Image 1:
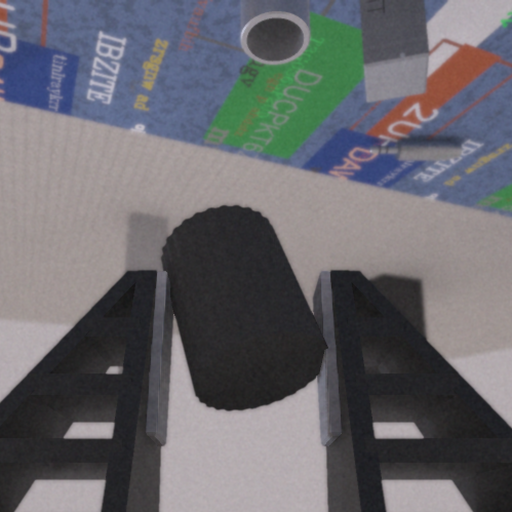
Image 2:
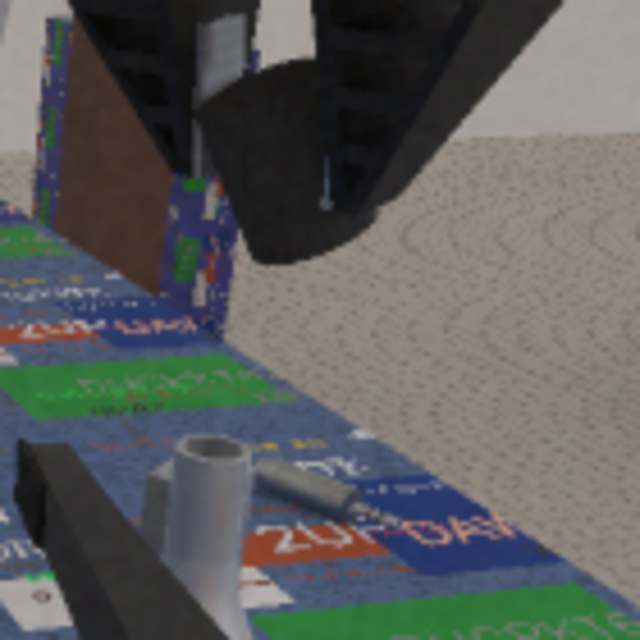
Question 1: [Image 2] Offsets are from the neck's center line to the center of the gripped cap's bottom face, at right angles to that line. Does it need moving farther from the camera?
Yes.
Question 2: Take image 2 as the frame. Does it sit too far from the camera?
No.
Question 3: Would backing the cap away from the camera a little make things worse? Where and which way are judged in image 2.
No
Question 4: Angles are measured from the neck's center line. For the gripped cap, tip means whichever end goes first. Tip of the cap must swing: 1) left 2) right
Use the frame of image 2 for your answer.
1
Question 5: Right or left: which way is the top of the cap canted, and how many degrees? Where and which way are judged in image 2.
Left, 26.2 degrees
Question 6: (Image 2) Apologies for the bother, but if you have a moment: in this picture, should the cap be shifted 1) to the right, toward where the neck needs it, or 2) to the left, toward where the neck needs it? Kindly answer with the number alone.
2
